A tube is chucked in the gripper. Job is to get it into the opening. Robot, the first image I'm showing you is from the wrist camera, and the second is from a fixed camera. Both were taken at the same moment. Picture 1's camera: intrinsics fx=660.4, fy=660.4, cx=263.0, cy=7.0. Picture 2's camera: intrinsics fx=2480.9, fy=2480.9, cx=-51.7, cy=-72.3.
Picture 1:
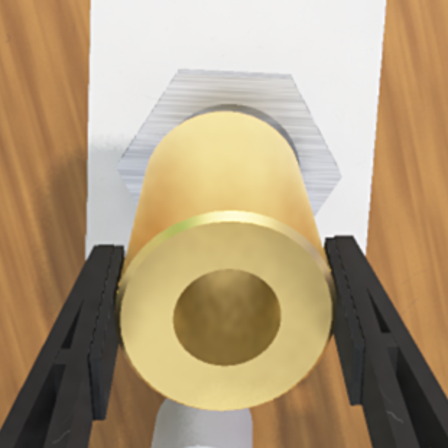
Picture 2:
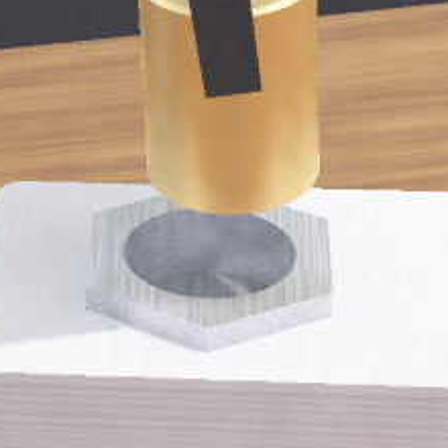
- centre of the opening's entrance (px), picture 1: (229, 172)
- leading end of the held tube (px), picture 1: (223, 186)
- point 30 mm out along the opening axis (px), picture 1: (226, 222)
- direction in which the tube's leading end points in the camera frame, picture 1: [-0.07, -0.18, 0.98]
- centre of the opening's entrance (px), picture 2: (209, 251)
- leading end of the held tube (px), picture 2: (232, 167)
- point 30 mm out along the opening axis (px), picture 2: (211, 134)
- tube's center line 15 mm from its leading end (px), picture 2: (230, 109)
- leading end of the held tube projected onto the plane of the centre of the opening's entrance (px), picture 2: (231, 249)
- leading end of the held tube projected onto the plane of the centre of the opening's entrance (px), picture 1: (225, 155)

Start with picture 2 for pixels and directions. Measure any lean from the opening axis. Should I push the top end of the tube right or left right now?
Right

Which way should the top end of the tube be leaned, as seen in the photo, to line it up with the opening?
Right

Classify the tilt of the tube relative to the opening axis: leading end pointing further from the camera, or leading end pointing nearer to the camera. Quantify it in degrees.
further, 3.0°

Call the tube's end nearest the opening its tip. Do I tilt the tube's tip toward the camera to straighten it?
Yes.

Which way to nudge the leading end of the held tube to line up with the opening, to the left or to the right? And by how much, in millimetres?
left, 4.9 mm

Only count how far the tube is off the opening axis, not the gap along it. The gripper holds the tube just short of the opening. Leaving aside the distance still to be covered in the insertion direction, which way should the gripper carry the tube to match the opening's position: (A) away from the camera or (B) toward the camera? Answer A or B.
B
